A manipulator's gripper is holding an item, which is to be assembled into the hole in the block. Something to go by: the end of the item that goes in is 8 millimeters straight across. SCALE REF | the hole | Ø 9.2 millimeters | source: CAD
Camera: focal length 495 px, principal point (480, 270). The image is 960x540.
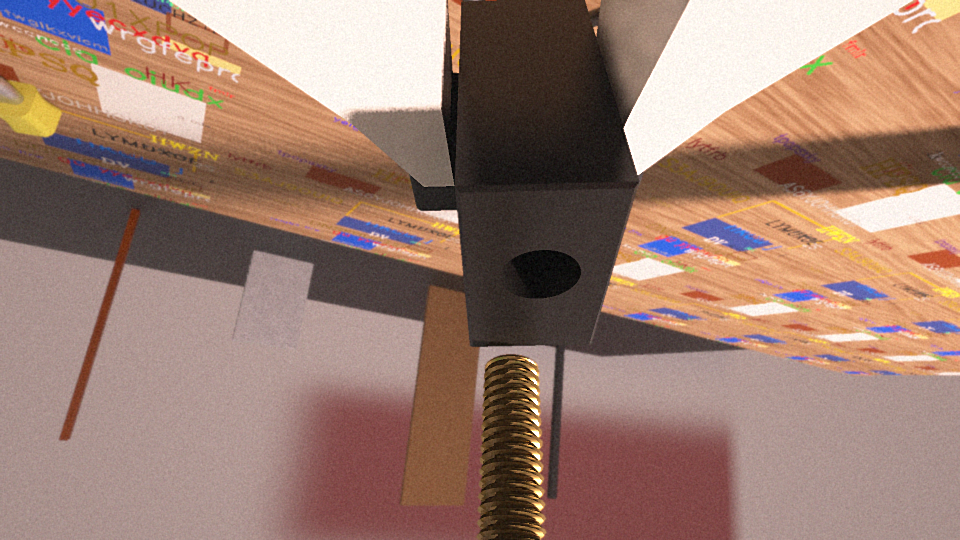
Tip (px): (511, 367)
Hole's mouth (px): (540, 275)
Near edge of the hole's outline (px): (539, 250)
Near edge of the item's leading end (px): (509, 353)
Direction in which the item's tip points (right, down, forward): [0.04, -0.74, 0.67]
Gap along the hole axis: 1.9 mm
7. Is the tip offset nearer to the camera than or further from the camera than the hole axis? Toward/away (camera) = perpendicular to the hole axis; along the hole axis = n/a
Further
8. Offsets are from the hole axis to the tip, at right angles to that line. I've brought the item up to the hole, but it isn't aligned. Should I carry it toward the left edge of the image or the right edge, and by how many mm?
The right edge, 4.5 mm
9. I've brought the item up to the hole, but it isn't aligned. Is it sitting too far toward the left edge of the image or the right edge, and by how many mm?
The left edge, 4.5 mm
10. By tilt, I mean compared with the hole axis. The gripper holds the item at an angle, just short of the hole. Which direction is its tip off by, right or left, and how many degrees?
Right, 2 degrees
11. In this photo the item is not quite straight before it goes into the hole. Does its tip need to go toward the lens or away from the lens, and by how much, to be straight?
Toward the lens, 4°
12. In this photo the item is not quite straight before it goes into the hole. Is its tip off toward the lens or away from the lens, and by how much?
Away from the lens, 4°
